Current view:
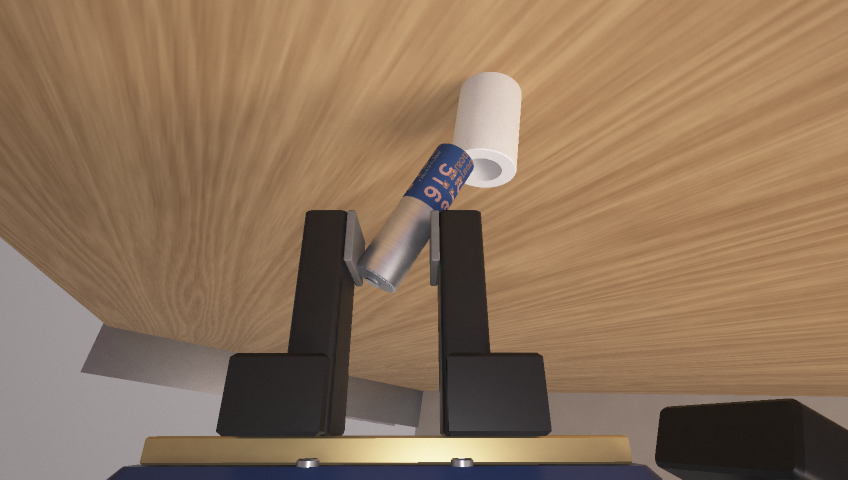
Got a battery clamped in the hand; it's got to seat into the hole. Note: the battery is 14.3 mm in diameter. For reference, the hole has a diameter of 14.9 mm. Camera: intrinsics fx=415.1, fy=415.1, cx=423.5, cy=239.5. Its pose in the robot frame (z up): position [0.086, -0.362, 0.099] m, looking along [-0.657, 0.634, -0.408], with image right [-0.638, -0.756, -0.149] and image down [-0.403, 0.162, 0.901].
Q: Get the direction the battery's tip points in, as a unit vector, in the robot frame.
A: [-0.24, -0.28, -0.93]
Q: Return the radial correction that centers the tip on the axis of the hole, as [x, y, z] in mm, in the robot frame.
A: [-20.2, 3.3, 0.0]
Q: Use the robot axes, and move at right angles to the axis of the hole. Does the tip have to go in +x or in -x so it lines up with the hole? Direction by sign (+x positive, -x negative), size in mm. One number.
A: -20
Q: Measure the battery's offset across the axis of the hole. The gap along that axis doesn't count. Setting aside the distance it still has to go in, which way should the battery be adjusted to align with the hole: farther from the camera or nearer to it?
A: Farther
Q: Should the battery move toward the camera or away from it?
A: away
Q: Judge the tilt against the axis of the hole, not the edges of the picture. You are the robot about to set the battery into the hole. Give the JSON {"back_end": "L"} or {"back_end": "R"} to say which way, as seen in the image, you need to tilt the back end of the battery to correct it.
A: {"back_end": "R"}
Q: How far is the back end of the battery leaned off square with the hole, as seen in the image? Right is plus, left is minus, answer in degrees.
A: -22°
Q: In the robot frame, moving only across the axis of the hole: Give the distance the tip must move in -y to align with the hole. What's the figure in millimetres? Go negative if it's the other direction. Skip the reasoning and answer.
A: -3
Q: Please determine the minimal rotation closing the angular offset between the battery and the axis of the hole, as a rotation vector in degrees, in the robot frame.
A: [16, -14, 0]
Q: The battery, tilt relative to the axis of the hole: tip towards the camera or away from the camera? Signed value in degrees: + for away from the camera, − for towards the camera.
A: 1
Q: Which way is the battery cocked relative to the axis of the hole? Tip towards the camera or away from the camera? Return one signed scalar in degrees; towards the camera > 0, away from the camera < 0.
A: -1
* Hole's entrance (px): [482, 170]
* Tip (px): [455, 158]
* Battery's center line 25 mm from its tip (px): [417, 214]
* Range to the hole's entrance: 16.3 cm
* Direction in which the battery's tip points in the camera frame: [0.50, -0.79, 0.36]
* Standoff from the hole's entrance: 9 mm
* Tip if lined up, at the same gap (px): [480, 189]
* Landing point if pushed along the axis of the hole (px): [458, 137]
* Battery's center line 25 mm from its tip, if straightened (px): [445, 223]
